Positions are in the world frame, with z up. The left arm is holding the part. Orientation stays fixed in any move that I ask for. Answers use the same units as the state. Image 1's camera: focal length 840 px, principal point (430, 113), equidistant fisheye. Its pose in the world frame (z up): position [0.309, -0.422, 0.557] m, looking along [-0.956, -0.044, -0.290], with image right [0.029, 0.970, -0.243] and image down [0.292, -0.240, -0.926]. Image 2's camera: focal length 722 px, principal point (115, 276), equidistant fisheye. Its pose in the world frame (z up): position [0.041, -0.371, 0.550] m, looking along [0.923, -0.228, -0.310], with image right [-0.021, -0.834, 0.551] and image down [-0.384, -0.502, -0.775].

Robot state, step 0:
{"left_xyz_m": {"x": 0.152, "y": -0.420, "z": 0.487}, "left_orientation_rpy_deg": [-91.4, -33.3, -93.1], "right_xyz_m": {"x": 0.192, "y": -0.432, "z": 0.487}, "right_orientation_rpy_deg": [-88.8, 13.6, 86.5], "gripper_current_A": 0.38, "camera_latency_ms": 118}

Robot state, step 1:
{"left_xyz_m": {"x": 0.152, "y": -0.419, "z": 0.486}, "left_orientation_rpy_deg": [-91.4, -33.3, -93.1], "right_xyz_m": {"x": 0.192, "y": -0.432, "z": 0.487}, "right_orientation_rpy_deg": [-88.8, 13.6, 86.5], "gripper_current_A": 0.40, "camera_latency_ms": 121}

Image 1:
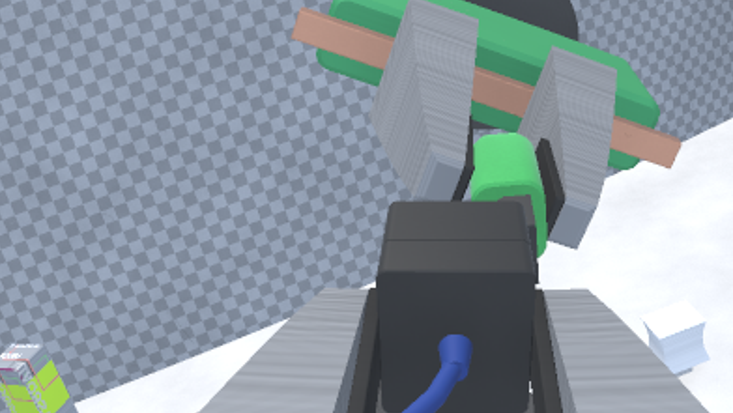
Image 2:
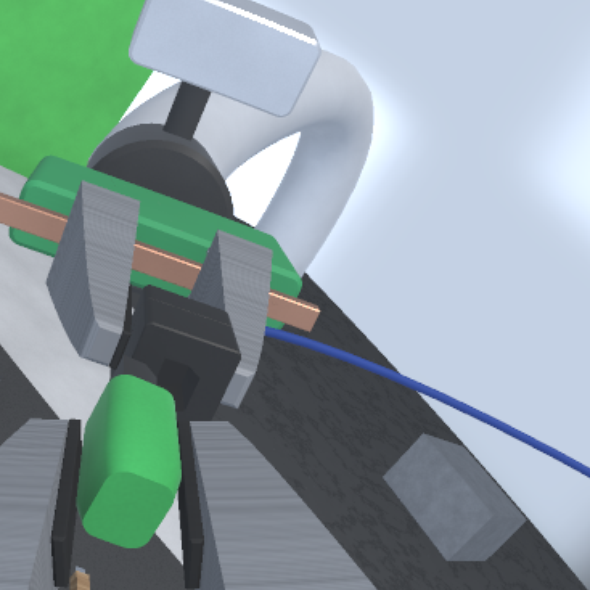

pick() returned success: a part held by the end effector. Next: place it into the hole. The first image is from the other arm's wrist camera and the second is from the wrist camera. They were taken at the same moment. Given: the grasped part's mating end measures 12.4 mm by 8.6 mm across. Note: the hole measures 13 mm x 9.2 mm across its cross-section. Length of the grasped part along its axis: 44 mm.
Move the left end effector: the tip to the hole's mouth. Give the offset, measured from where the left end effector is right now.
{"x": 0.004, "y": -0.010, "z": 0.003}

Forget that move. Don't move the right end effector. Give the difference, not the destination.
{"x": 0.000, "y": 0.000, "z": 0.000}
